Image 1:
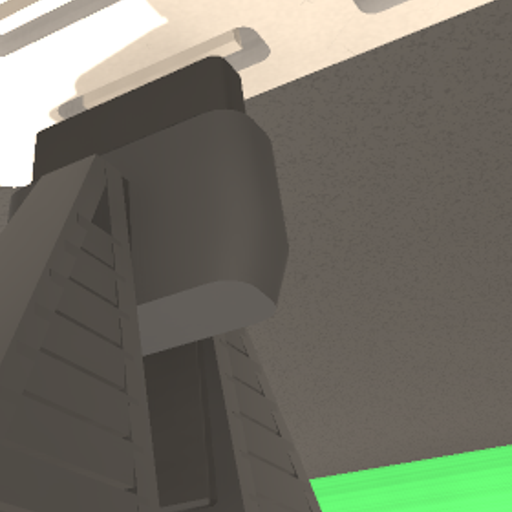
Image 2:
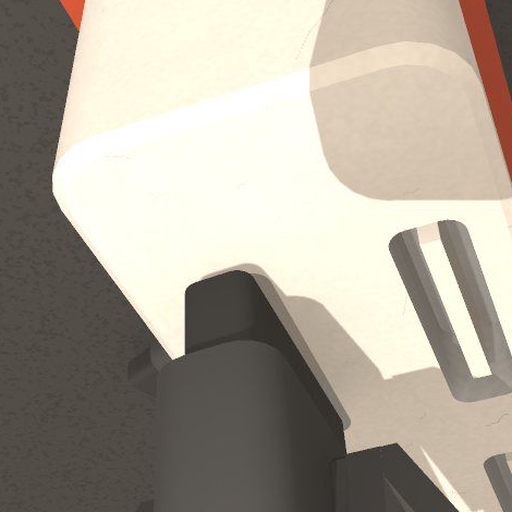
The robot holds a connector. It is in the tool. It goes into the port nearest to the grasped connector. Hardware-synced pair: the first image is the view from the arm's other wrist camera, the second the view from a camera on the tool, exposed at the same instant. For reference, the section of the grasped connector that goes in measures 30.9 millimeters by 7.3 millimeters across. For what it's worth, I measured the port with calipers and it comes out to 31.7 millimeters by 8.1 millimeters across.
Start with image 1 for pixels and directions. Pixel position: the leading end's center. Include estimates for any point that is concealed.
(134, 107)
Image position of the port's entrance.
(160, 82)
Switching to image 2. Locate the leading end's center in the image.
(269, 362)
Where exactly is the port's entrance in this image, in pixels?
(280, 364)
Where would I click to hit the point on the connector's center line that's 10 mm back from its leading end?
(275, 441)
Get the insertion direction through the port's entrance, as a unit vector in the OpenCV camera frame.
[-0.03, -0.70, 0.72]
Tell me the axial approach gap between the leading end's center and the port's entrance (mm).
3
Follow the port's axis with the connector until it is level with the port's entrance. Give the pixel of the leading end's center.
(269, 342)
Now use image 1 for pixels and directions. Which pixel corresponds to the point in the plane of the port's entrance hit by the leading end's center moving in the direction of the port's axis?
(133, 92)
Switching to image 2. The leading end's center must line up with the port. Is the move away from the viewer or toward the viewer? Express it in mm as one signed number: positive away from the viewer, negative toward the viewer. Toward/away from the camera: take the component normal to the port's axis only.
4
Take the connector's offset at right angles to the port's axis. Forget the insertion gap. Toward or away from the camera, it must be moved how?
Away from the camera
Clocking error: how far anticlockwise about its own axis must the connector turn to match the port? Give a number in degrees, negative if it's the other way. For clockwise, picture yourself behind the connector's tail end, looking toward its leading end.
-1
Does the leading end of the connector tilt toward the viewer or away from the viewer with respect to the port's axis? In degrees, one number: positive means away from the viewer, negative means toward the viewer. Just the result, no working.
1
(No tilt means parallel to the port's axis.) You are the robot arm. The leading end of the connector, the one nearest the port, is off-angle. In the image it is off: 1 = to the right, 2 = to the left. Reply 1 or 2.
2
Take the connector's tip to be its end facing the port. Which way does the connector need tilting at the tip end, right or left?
Right
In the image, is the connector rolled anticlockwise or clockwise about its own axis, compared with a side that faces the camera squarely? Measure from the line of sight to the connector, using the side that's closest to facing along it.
anticlockwise
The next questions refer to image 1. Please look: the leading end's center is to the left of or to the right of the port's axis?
left
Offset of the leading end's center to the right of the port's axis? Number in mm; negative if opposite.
-4
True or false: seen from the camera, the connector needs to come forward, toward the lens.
True
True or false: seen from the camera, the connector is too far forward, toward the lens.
False
